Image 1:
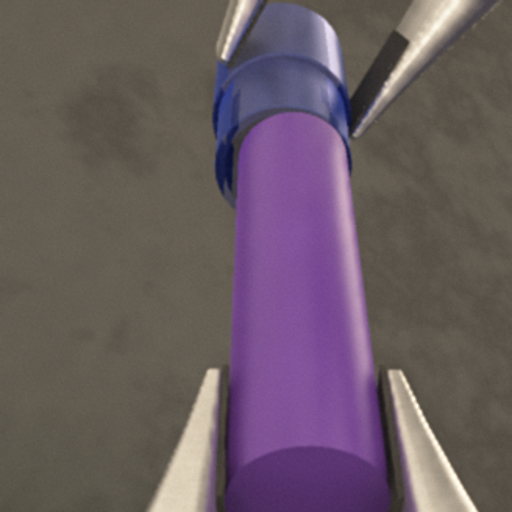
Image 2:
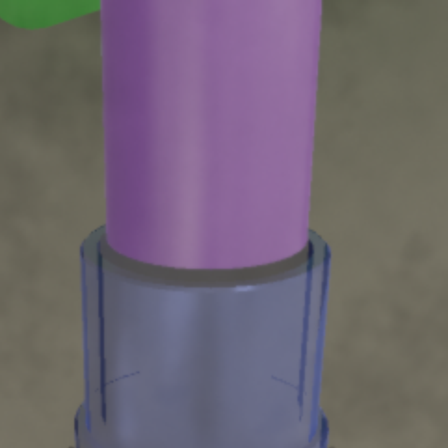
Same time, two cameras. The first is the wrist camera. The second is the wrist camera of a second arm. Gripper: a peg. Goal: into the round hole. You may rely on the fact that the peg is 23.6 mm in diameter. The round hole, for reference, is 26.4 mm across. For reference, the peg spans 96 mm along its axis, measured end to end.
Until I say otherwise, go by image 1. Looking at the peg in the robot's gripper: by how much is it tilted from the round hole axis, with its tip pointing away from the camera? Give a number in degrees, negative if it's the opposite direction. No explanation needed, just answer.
-1
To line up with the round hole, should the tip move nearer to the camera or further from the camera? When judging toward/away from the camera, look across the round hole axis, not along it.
further
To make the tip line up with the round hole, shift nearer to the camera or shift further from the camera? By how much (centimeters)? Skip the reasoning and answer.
further, 0.3 cm
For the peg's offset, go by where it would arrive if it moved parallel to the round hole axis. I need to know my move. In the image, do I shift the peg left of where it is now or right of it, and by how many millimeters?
Left of it, 2 mm
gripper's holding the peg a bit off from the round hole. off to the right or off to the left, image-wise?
to the right
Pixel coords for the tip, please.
(292, 162)
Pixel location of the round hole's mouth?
(283, 169)
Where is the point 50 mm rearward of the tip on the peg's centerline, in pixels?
(298, 304)
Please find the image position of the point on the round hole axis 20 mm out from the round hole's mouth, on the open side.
(284, 218)
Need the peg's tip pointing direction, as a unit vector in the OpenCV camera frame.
[0.01, -0.68, 0.74]
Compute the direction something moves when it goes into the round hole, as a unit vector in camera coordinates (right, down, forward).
[0.01, -0.67, 0.74]
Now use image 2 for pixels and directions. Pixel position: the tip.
(206, 236)
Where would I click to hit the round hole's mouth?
(205, 244)
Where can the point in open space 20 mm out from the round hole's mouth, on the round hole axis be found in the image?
(209, 73)
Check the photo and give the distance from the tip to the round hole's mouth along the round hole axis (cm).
0.2 cm
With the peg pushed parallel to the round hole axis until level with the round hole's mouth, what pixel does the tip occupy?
(206, 254)
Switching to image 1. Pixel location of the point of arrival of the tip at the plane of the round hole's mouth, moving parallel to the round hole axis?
(292, 157)
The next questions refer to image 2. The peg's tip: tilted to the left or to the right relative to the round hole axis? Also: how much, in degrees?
0°
